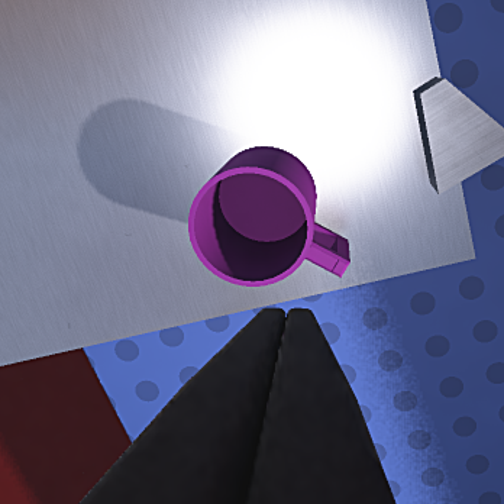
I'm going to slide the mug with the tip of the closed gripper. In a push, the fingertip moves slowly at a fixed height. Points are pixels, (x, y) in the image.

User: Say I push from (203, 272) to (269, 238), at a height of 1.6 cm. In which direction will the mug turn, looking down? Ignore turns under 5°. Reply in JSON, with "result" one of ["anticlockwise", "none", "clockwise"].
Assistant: {"result": "anticlockwise"}
